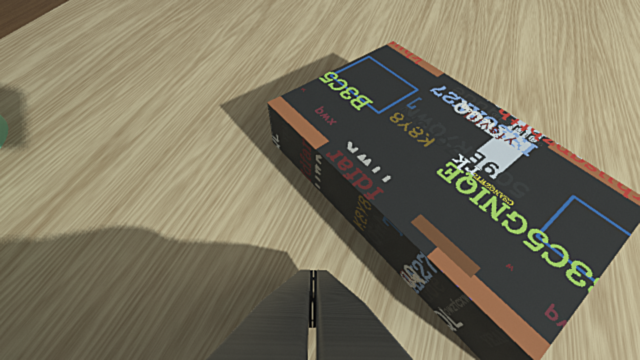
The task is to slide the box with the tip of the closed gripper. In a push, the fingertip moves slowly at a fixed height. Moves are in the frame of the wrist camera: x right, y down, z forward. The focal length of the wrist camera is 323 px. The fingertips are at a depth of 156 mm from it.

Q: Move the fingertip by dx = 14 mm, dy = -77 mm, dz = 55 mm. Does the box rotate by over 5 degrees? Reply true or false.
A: true

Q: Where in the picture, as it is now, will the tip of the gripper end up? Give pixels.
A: (336, 140)

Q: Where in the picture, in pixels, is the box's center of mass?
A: (431, 167)
